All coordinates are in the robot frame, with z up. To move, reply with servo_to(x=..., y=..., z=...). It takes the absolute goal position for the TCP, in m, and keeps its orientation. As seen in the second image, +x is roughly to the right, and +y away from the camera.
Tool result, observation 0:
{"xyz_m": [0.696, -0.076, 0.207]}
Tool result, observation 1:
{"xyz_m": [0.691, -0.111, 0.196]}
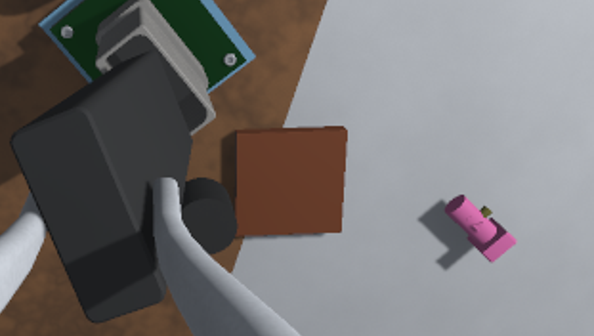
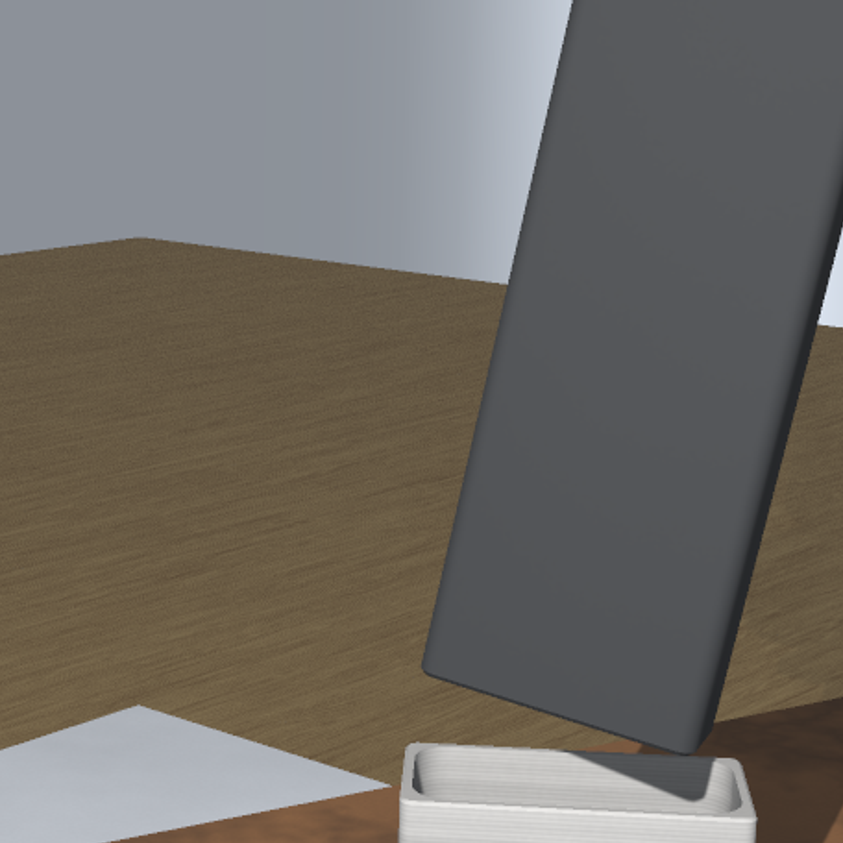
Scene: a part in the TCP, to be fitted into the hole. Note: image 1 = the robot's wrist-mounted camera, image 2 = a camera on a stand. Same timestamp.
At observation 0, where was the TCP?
[0.696, -0.076, 0.207]
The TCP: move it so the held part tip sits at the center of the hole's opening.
servo_to(x=0.692, y=-0.113, z=0.187)
